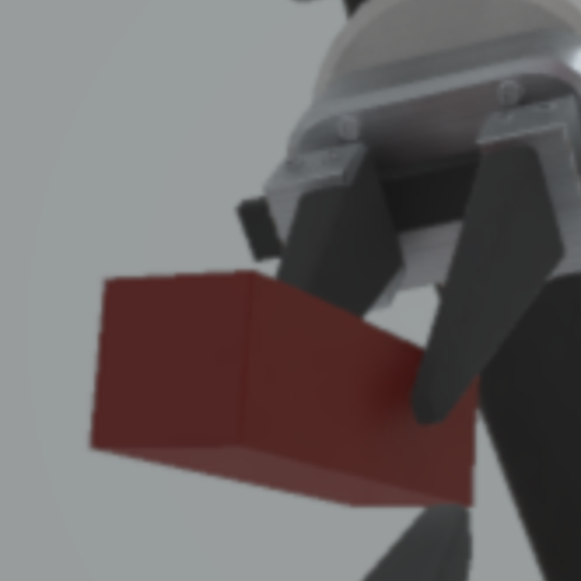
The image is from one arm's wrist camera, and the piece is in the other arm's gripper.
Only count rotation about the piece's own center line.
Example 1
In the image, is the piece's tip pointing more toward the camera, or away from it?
Toward
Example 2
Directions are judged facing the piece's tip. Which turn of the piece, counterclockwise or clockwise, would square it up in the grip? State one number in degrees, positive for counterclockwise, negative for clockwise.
9
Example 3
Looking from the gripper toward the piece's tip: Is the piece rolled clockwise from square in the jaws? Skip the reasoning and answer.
No
